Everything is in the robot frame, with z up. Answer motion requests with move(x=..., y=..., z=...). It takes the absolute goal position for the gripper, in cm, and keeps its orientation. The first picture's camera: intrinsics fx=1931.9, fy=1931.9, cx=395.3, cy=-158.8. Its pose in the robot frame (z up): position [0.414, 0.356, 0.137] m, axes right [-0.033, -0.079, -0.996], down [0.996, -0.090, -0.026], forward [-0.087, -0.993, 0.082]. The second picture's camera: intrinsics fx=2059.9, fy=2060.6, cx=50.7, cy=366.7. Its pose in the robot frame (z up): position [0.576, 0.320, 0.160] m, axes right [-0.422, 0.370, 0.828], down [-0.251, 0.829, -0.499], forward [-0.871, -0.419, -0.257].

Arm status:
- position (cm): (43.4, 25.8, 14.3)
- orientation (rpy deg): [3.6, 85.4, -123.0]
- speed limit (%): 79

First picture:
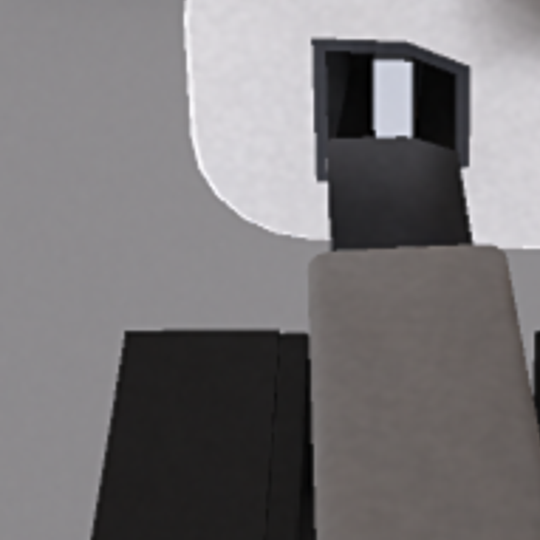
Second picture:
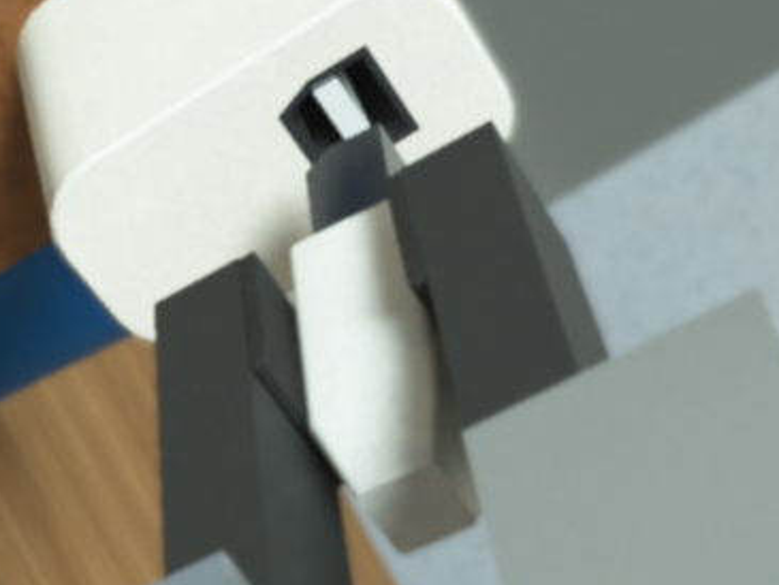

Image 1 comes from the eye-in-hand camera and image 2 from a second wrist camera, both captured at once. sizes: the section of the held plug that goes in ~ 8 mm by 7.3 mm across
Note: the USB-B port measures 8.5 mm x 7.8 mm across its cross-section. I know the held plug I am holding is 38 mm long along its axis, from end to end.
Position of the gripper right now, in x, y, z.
(43.4, 25.8, 14.3)

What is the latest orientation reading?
[3.6, 85.4, -123.0]

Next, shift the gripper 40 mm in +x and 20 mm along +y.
move(x=47.4, y=27.8, z=14.3)

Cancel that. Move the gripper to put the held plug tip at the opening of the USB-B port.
move(x=43.0, y=25.1, z=14.4)
